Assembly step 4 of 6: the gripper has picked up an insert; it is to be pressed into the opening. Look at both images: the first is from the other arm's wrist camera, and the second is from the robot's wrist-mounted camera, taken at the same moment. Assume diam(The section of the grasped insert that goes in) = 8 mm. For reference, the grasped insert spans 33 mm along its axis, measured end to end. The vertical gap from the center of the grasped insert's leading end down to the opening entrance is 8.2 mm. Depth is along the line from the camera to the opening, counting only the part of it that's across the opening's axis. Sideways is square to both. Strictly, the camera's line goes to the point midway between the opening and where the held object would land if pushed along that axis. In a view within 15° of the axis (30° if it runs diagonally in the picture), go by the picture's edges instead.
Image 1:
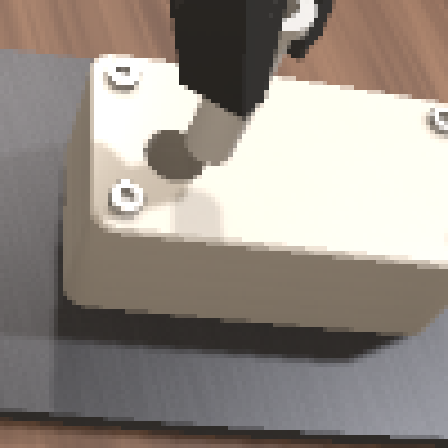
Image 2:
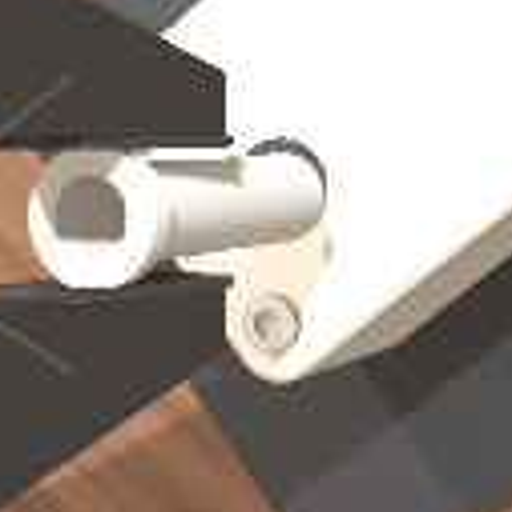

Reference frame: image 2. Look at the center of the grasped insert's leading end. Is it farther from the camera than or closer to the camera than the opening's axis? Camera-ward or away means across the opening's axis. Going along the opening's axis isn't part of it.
Closer

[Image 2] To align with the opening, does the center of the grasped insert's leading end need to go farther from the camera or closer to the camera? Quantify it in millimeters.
4 mm farther

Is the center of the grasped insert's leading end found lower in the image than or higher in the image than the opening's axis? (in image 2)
Lower

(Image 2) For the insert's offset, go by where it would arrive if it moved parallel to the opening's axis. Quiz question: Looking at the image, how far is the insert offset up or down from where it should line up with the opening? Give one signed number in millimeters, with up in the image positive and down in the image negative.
-1 mm

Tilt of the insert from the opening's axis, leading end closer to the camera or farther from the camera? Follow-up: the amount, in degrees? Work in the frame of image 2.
0.0°

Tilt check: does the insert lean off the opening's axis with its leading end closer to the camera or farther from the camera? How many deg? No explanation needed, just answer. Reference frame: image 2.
0.0°
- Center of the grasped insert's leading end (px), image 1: (209, 143)
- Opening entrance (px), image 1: (175, 155)
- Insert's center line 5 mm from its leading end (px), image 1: (218, 124)
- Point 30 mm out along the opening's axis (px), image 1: (228, 33)
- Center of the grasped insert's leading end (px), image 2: (284, 197)
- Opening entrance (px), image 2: (280, 189)
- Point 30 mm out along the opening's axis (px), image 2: (116, 204)
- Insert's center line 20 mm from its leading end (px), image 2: (175, 208)
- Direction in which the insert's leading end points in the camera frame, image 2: [0.39, 0.00, 0.92]
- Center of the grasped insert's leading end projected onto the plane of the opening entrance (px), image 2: (321, 193)
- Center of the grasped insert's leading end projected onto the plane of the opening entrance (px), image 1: (195, 173)
